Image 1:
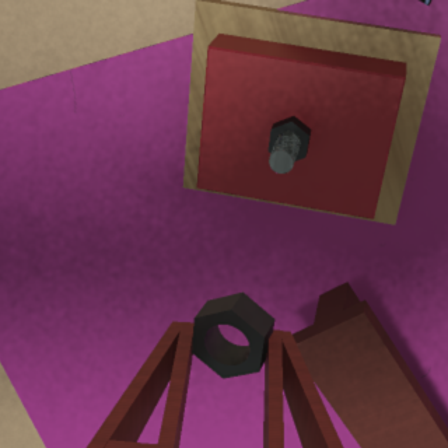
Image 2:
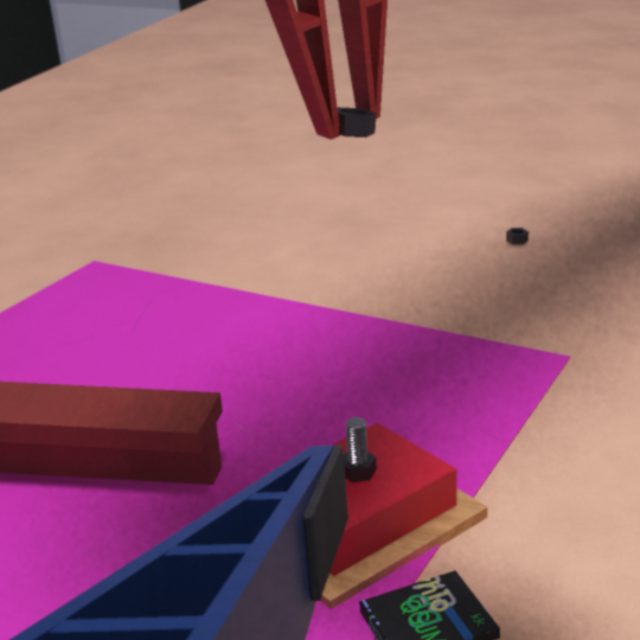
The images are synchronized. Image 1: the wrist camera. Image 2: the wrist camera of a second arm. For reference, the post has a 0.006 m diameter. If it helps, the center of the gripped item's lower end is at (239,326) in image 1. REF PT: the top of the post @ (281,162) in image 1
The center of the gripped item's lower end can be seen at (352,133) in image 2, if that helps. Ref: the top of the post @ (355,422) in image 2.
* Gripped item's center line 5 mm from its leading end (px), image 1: (227,344)
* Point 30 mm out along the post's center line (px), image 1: (260,214)
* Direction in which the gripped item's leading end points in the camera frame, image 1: [0.33, -0.55, 0.77]
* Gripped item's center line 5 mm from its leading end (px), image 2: (353,111)
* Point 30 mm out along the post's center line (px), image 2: (351,330)
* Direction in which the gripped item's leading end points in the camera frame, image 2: [-0.11, 0.91, 0.41]
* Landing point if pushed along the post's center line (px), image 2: (366,444)
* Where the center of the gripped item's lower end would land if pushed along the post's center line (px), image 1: (311,119)
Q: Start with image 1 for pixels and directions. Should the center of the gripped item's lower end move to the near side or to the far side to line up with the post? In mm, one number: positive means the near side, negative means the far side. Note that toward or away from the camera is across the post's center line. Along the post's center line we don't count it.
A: -12
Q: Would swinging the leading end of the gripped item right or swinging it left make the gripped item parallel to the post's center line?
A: Left
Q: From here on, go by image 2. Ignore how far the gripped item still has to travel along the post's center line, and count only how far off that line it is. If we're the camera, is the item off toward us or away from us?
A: toward us
